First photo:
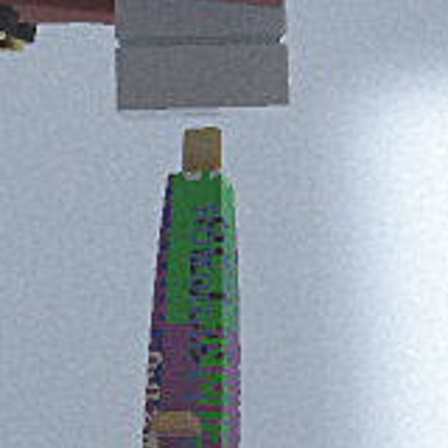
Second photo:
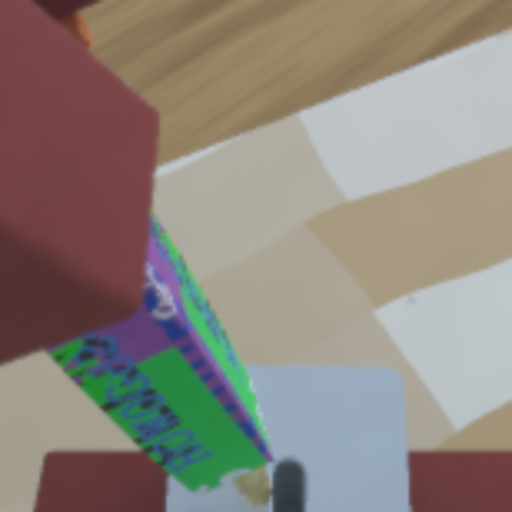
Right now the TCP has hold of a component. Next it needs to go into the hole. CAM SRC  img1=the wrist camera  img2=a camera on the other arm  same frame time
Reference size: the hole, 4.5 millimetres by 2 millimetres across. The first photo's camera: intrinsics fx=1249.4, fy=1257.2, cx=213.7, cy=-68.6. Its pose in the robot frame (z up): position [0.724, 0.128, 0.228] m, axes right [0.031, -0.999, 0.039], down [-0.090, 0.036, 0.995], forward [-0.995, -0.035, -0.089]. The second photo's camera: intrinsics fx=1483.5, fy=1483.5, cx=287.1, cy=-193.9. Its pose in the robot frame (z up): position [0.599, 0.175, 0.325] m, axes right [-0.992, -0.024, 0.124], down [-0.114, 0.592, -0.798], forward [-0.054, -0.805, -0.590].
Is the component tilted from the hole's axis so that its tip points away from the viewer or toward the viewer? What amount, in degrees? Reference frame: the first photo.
away, 19 degrees

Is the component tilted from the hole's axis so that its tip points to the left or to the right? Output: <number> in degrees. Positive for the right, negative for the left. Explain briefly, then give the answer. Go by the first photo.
Tip at (202, 130)
20 mm back along its center line: (196, 326)
If it were straight, that would be at (207, 331)
The difference has a component of 11.1 px to the left
At about 10.12 px/mm, that's 11.1 / 10.12 = 1.1 mm
Its back end leans asin(1.1 / 20) = 3° that way, so its tip points to the right
Final answer: +3

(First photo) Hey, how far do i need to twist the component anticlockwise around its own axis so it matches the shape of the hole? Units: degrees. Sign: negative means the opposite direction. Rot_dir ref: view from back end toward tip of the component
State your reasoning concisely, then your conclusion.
Across its tip, its midline runs from (183, 132) to (221, 129)
Matched to the hole, that would run from (182, 130) to (222, 131)
So it's rolled about 17° anticlockwise
Final answer: -17

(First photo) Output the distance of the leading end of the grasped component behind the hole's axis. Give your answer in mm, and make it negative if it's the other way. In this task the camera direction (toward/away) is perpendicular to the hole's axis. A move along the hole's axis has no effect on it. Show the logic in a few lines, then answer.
The first photo: tip at (202, 130), hole at (202, 113)
The second photo: tip at (255, 476), hole at (288, 492)
Let g be the gap along the axis, d the offset away from the first photo's camera, and s the offset to the right in the first photo
s ≈ -0.1 mm
In the first photo it looks 1.8 mm out along the axis: 1.0 g + 0.07 d = 1.8
In the second photo it looks -2.1 mm across the axis (right is positive): 1.0 d = -2.1
Solving: g = 1.9 mm, d = -2.1 mm
Final answer: -2.1

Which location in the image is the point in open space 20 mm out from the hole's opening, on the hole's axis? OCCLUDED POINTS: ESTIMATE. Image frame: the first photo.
(207, 309)

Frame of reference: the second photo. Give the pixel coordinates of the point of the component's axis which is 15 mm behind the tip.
(163, 358)

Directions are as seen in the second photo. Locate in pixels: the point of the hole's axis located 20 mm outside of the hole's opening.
(289, 303)

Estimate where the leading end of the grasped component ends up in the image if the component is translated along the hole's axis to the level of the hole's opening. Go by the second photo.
(255, 492)

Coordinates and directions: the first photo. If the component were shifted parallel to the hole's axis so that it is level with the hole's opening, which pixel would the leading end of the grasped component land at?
(201, 112)

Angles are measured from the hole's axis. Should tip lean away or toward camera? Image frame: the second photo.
toward
